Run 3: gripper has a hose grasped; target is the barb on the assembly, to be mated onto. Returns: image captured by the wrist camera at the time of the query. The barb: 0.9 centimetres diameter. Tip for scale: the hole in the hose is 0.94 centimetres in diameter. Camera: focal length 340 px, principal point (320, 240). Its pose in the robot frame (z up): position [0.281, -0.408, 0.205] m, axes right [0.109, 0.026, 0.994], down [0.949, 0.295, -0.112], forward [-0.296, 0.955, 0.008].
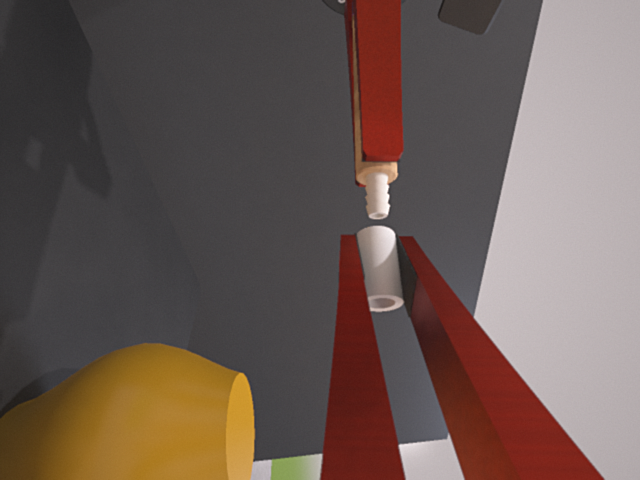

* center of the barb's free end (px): (378, 215)
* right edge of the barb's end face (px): (387, 215)
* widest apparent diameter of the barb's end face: 18 px
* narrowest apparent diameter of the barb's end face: 7 px
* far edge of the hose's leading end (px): (375, 246)
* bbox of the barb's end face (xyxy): [368, 212, 387, 219]
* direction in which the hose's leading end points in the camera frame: [0.01, -0.85, 0.53]
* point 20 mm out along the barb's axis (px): (380, 266)
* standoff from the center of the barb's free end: 8.9 mm
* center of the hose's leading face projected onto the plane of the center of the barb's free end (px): (374, 214)
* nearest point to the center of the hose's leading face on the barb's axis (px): (378, 237)
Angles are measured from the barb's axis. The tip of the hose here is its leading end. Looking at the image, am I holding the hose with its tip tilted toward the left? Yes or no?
Yes
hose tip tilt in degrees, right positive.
-3
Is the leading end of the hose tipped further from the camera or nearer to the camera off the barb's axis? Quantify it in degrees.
further, 15 degrees
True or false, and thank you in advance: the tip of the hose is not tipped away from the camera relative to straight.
False
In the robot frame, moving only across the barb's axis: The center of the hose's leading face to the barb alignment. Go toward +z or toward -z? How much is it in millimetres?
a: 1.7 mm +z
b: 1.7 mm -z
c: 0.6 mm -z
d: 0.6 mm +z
a
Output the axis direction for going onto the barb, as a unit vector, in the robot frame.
[-0.99, 0.00, 0.12]
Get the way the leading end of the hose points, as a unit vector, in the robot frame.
[-0.96, 0.26, 0.11]
